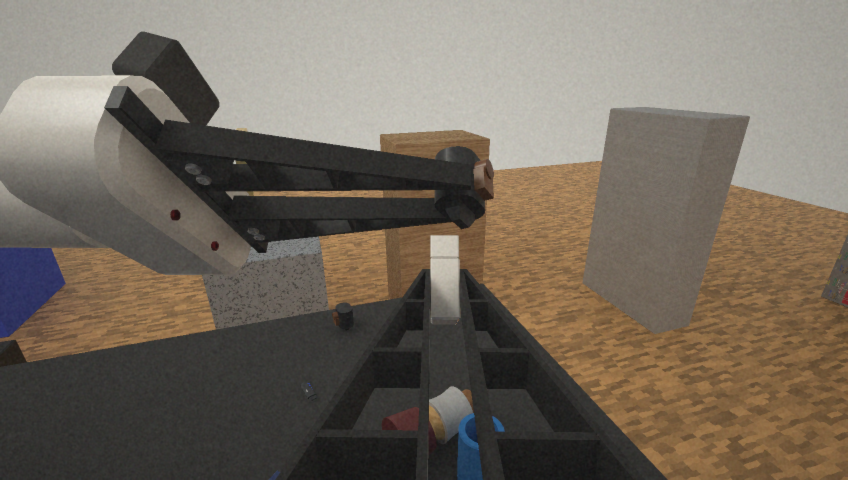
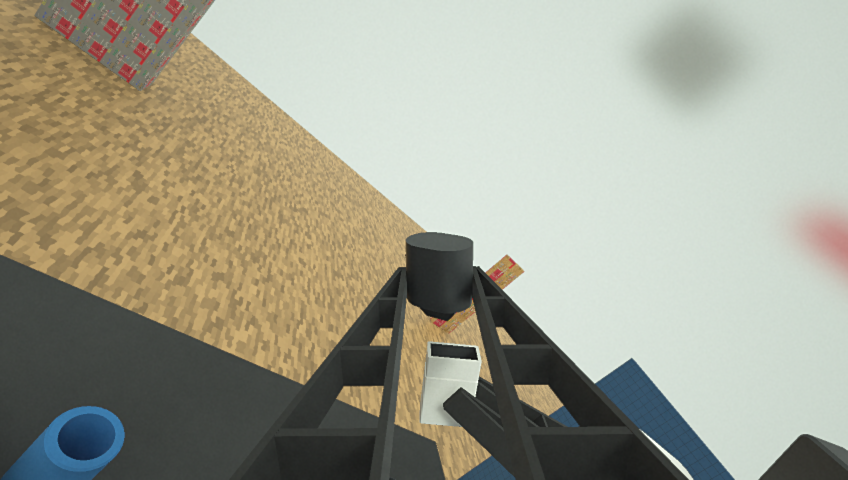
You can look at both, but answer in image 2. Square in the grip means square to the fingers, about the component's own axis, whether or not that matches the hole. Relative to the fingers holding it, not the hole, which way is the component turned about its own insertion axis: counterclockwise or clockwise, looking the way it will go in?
Clockwise

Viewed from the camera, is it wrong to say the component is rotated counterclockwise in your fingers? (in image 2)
Yes

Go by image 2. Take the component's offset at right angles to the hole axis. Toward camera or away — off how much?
7.1 mm away from the camera.

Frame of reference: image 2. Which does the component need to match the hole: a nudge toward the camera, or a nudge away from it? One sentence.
It needs a nudge toward the camera.

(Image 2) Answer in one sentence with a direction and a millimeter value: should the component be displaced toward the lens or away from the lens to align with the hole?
It should be displaced 7.1 mm toward the lens.

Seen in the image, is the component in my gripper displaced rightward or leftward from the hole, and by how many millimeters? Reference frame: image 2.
Leftward, 8.3 mm

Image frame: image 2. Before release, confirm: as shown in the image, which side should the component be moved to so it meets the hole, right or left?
Right

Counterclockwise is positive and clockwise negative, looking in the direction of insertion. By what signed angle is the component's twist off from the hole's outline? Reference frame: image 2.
-29°

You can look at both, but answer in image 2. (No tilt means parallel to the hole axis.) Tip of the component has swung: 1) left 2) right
2
